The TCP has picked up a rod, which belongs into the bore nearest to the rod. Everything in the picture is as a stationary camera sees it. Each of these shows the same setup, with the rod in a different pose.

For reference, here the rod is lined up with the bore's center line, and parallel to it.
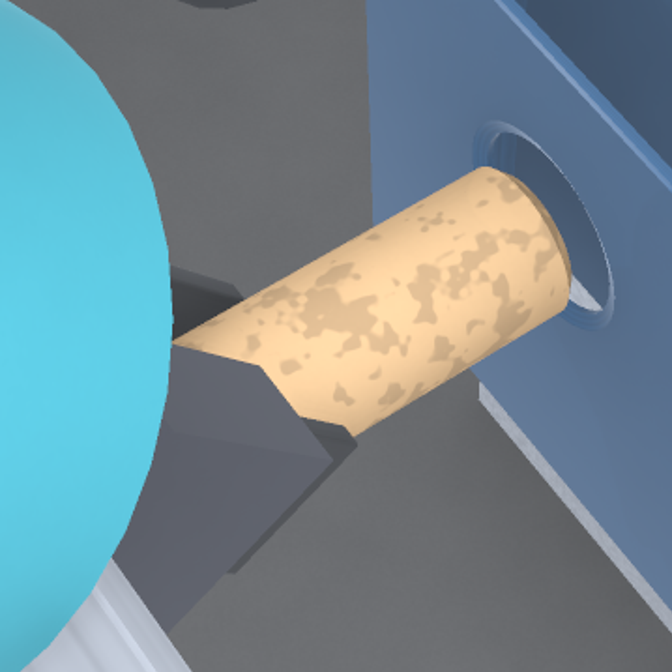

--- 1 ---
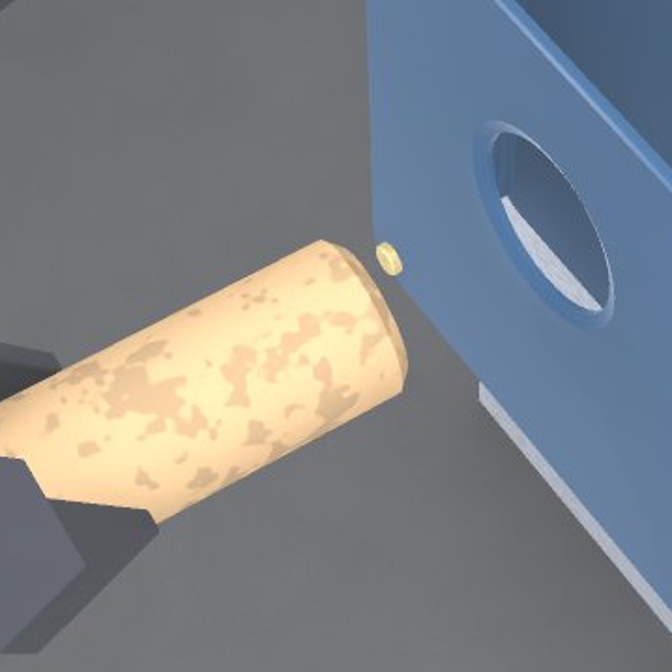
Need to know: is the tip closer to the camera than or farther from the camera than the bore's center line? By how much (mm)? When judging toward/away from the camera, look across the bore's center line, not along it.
closer, 2.6 mm

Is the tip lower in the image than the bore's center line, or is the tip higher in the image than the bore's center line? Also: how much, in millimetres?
higher, 1.7 mm

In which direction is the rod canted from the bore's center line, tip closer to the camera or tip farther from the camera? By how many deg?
closer, 4°

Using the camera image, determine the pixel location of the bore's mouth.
(541, 227)

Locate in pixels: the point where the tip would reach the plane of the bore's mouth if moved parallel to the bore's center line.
(541, 211)

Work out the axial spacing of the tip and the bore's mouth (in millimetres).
25.0 mm
